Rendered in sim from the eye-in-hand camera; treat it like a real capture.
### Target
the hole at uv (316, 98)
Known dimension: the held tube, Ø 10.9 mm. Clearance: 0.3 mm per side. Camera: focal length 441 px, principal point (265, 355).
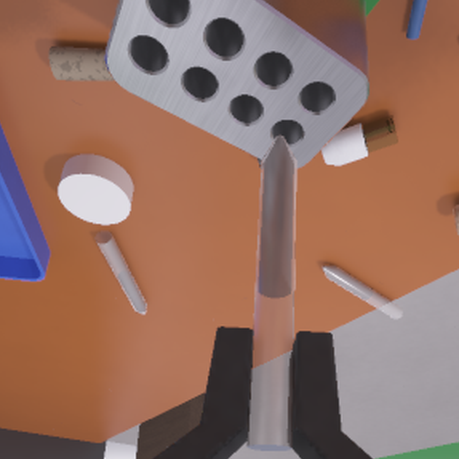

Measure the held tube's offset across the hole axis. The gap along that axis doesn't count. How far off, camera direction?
5 mm too close to the camera.
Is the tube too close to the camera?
Yes.
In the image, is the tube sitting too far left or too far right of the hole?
Left
